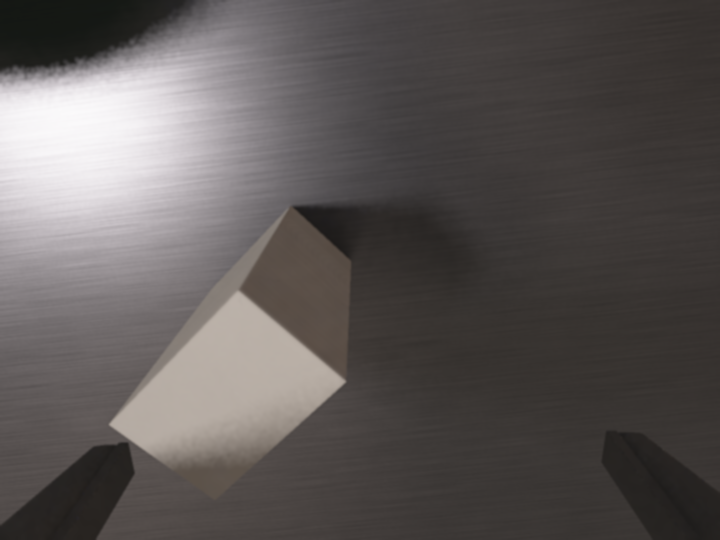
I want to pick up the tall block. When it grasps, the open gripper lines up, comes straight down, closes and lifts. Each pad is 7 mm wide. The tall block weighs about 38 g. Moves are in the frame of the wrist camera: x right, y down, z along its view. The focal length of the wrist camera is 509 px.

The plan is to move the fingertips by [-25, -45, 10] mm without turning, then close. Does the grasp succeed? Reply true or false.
false
